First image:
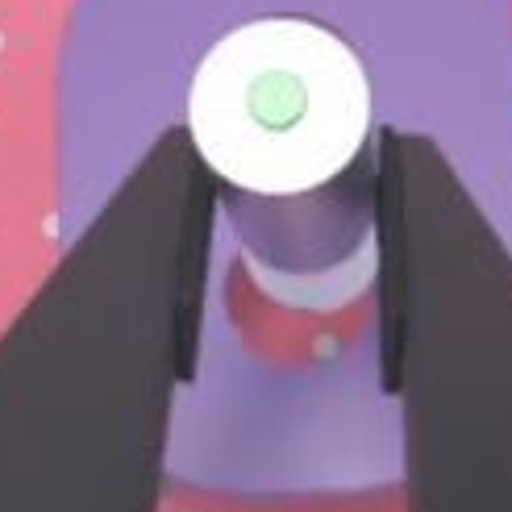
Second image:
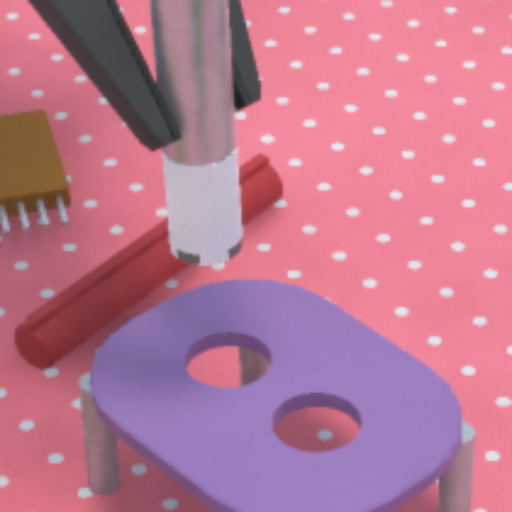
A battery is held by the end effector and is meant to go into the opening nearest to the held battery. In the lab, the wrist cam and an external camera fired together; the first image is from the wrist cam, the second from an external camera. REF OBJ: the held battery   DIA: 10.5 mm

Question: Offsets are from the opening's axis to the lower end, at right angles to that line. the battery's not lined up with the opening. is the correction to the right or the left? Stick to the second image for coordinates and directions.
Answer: to the right

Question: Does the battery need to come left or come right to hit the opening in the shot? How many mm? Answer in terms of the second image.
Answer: Right, 2.5 mm

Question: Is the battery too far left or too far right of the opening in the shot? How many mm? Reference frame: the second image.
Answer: Left, 2.5 mm

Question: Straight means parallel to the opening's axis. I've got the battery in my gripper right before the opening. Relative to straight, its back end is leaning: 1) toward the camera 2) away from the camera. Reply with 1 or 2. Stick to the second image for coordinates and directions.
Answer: 2

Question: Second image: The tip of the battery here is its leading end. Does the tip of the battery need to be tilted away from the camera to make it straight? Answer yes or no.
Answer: yes

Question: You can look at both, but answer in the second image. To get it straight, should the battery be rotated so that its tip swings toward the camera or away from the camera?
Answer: Away from the camera
